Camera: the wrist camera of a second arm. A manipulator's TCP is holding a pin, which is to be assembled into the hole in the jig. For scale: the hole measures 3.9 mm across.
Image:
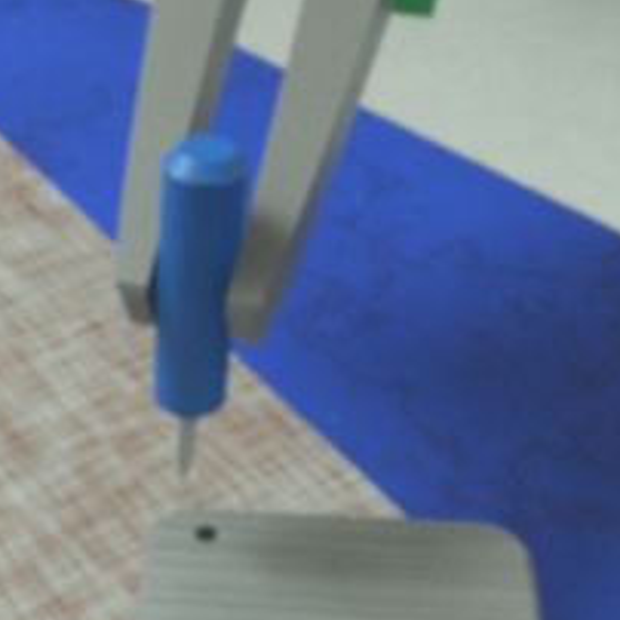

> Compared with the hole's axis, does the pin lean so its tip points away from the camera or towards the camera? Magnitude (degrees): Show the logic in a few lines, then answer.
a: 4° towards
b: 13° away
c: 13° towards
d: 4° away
Tip at (183, 479)
50 mm back along its center line: (204, 188)
If it were straight, that would be at (184, 203)
The difference has a component of 16.2 px away from the camera
At about 4.27 px/mm, that's 16.2 / 4.27 = 3.8 mm
Its tail end leans asin(3.8 / 50) = 4° that way, so its tip points towards the camera
So: a

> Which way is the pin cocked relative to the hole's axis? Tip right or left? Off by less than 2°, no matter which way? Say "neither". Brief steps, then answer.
Tip at (183, 479)
50 mm back along its center line: (204, 188)
If it were straight, that would be at (184, 203)
The difference has a component of 18.8 px right
At about 7.7 px/mm, that's 18.8 / 7.7 = 2.4 mm
Its tail end leans asin(2.4 / 50) = 3° that way, so its tip points left
So: Left

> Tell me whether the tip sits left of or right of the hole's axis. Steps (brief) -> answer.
Tip at (183, 479), hole at (206, 533)
Gap along the axis ≈ 11.9 mm
Pushed straight in, it lands at (183, 528)
Its miss has a component of 22.9 px left
Scale that way ≈ 5.73 px/mm
Offset = 22.9 / 5.73 = 4.0 mm
So: Left

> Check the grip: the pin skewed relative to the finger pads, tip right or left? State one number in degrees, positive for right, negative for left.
-2

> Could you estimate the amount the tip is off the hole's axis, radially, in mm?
4.2
